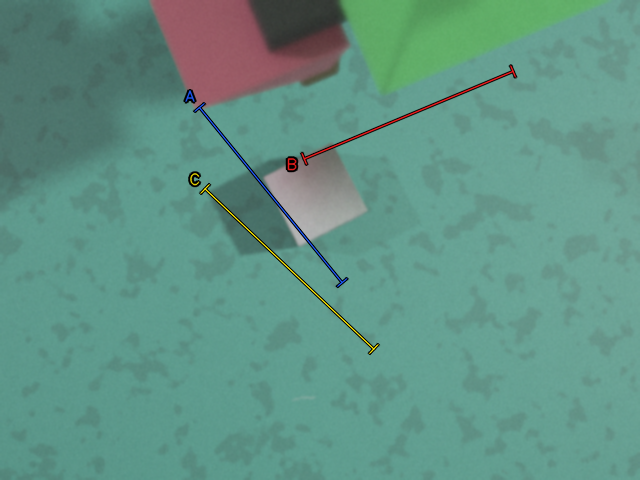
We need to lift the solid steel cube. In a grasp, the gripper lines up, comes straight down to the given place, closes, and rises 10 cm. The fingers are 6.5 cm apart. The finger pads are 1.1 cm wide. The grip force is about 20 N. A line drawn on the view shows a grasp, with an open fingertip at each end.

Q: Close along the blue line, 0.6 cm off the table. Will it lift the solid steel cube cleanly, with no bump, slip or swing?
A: Yes.

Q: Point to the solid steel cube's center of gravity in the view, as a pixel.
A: (315, 196)
